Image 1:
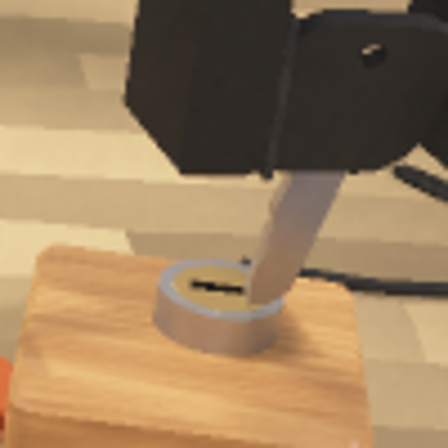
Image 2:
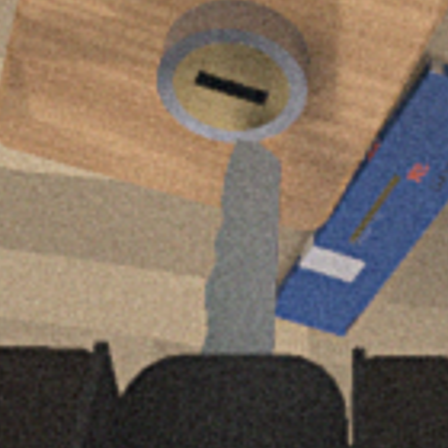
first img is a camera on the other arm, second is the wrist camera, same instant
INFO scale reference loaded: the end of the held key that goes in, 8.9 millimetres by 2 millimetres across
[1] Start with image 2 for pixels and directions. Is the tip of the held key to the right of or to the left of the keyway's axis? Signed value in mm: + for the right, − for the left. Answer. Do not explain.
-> 3.2
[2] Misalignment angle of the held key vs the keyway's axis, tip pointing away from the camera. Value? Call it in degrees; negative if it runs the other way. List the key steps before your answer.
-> If it were straight, the held key would be seen about 44° from end-on
It's seen about 64° from end-on
Its tail end leans 64 - 44 = 20° further from the camera, so its tip points nearer to the camera
So: -20
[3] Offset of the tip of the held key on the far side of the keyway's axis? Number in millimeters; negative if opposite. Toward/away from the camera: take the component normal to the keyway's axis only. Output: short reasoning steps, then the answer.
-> Image 2: tip at (247, 143), keyway at (231, 88)
Image 1: tip at (254, 300), keyway at (222, 288)
Let g be the gap along the axis, d the offset away from image 2's camera, and s the offset to the right in image 2
s ≈ 3.2 mm
In image 2 it looks 6.8 mm out along the axis: 0.66 g + 0.75 d - 0.01 s = 6.8
In image 1 it looks -0.9 mm out along the axis: 0.89 g - 0.43 d + 0.12 s = -0.9
Solving: g = 2.1 mm, d = 7.3 mm
So: 7.3
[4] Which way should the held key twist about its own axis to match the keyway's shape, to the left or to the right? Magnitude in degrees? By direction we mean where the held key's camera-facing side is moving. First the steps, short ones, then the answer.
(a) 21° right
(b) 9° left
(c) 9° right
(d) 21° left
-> Across its tip, its midline runs from (237, 143) to (257, 143)
Matched to the keyway, that would run from (237, 141) to (257, 145)
So it's rolled about 21° to the left
So: a
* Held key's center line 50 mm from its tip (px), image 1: (372, 45)
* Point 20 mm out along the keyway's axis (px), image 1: (243, 167)
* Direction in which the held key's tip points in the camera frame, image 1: [-0.30, 0.72, 0.63]
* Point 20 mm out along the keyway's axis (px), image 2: (210, 202)
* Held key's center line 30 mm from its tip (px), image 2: (234, 373)
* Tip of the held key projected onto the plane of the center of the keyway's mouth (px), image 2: (249, 132)
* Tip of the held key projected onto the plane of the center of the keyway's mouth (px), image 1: (252, 312)
